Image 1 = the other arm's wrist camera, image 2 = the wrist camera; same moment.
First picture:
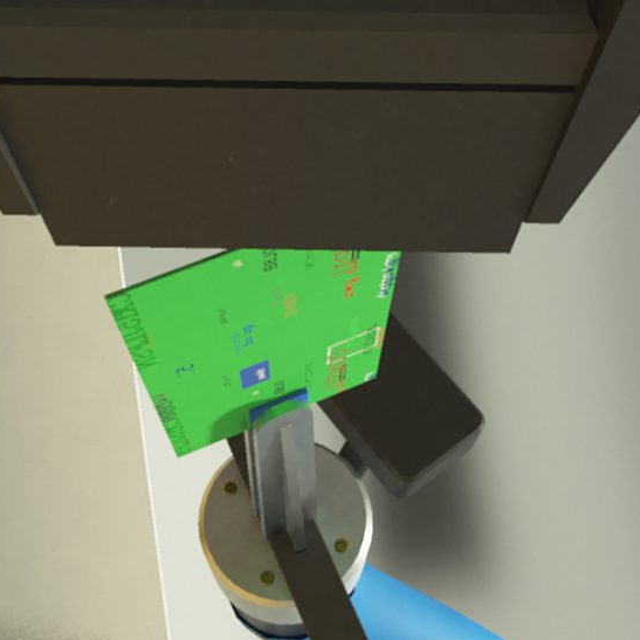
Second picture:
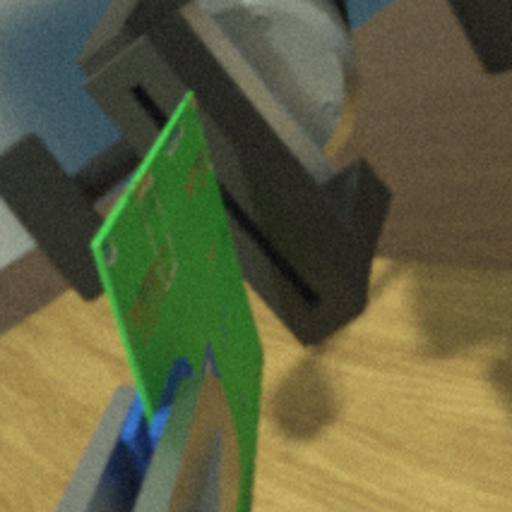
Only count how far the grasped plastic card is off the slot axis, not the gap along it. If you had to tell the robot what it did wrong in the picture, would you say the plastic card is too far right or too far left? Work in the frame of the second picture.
I'd say it's too far right.

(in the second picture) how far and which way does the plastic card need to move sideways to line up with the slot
1.7 mm left

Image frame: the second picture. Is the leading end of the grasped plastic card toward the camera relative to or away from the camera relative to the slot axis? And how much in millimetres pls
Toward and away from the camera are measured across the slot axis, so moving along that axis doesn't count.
Away, 3.4 mm

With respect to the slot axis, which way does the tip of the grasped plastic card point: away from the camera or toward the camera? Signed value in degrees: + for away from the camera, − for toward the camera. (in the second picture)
1

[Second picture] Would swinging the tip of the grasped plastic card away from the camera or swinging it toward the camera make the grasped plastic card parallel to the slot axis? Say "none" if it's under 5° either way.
none

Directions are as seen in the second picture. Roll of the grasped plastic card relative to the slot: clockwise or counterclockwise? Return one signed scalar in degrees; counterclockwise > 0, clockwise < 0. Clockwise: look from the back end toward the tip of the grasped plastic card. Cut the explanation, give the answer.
-25

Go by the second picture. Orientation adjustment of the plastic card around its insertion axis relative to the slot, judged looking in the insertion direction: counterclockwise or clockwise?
counterclockwise

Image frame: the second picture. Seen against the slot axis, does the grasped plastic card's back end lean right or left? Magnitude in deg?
Right, 1°

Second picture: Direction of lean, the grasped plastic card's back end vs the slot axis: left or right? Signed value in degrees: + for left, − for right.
-1
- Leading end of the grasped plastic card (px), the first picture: (263, 238)
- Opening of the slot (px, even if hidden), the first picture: (283, 207)
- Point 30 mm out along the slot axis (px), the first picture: (287, 299)
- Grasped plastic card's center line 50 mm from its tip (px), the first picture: (273, 359)
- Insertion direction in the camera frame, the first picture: [0.00, -0.43, -0.90]
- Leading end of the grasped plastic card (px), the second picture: (227, 228)
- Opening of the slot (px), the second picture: (226, 200)
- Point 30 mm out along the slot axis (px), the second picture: (209, 253)
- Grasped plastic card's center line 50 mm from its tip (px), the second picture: (201, 337)
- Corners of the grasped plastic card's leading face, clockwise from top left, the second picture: (190, 99), (195, 98), (263, 347), (258, 348)
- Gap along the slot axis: 6.1 mm
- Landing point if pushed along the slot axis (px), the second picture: (230, 218)
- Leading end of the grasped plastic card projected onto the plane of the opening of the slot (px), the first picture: (261, 216)

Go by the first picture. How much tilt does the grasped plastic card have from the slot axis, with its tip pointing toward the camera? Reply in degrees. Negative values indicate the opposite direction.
1
